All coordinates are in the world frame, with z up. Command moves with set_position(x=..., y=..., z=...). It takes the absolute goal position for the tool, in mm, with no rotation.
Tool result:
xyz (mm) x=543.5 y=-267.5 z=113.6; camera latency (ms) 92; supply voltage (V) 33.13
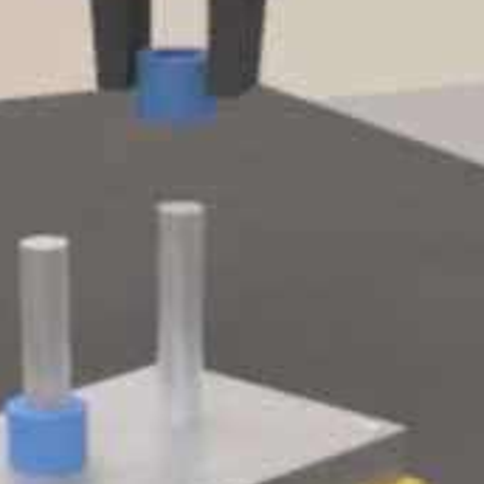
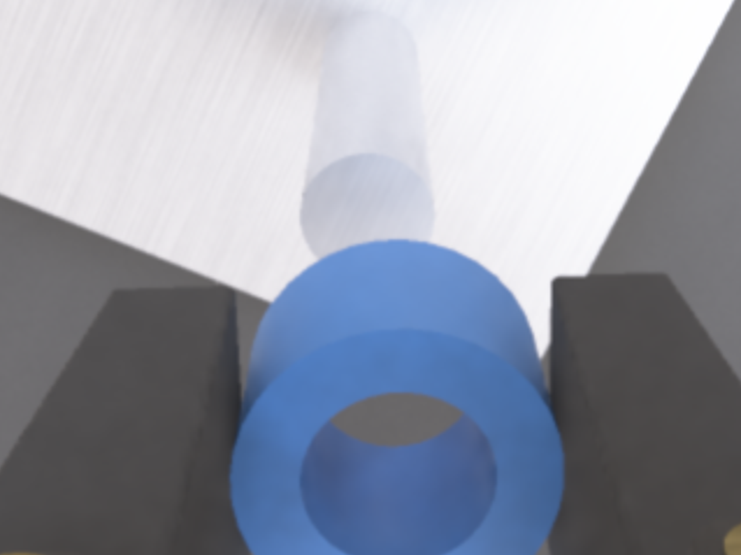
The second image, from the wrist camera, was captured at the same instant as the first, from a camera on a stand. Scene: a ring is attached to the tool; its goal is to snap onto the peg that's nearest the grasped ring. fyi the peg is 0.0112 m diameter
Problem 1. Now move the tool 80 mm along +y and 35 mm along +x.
set_position(x=578.5, y=-187.5, z=113.6)
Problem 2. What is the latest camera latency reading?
92 ms
